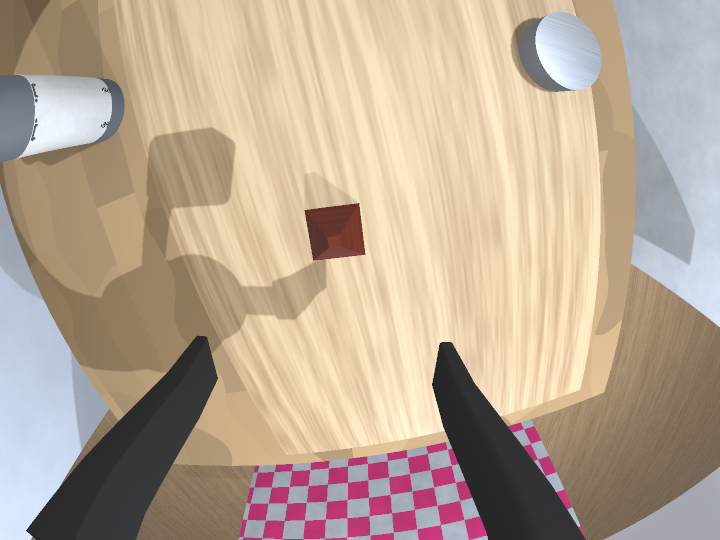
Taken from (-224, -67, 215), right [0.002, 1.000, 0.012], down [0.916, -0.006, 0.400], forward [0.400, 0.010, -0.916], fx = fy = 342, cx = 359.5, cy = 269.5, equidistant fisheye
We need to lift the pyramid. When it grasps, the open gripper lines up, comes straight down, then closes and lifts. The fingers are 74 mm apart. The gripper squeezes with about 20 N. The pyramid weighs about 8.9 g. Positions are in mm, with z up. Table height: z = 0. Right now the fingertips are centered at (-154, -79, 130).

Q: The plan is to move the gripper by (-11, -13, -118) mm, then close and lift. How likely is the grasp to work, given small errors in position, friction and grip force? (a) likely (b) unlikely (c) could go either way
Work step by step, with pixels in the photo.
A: Open fingertips: (258, 226) and (375, 227)
Their height above the table: 12 mm
Way in: clear.
The fingers overlap it by 7 mm from their tips.
They meet a corner or a slope.
That's too steep for friction to hold.
Answer: b
